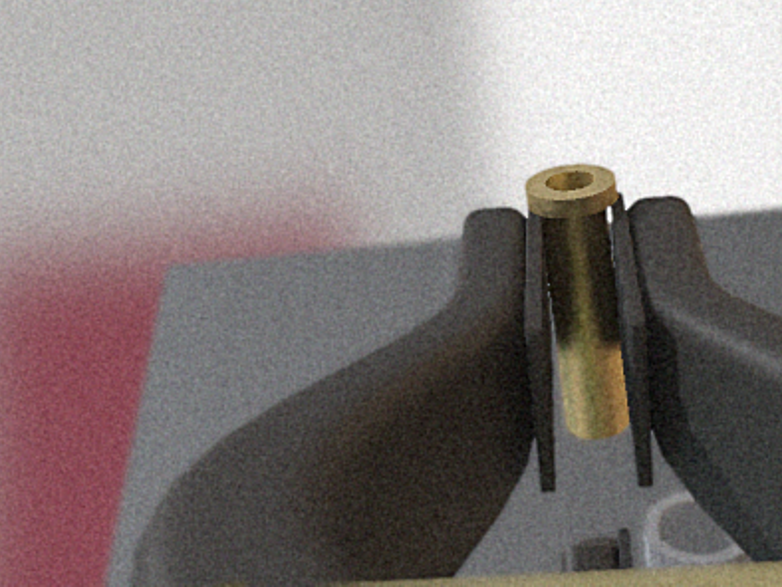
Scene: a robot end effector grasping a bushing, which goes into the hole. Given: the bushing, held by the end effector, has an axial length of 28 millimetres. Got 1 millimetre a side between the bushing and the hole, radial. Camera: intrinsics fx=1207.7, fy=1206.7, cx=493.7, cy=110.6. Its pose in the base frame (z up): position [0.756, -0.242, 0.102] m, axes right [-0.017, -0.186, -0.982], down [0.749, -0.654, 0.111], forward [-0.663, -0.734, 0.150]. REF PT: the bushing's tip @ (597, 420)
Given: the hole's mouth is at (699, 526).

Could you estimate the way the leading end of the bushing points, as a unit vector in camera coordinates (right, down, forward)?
[0.13, 0.94, 0.32]

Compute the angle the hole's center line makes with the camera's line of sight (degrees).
52°

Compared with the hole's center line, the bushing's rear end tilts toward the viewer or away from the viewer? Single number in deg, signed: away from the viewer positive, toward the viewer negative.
0

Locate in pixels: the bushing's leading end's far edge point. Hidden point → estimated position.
(597, 403)

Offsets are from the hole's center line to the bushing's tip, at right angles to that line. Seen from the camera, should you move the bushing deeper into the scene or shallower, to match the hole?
Shallower

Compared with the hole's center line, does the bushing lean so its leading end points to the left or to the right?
right

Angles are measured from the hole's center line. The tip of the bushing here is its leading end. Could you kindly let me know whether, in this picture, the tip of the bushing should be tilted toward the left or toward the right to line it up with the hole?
The tip should be tilted toward the left.

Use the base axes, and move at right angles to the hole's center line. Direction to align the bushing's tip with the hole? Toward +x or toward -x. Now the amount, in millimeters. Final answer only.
+x, 0.9 mm

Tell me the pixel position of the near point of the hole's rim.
(702, 553)

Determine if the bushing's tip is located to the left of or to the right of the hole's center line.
left

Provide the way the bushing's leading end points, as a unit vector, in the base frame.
[0.48, -0.87, 0.03]

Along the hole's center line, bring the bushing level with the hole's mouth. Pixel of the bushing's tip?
(605, 522)

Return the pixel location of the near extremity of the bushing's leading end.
(597, 439)

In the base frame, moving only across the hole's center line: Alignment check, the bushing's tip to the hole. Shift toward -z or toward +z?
-z

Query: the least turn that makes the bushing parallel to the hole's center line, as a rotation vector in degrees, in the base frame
[-2, -1, 0]

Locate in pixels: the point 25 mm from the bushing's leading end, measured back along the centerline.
(573, 211)

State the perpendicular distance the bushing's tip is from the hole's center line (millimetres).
10.4 mm
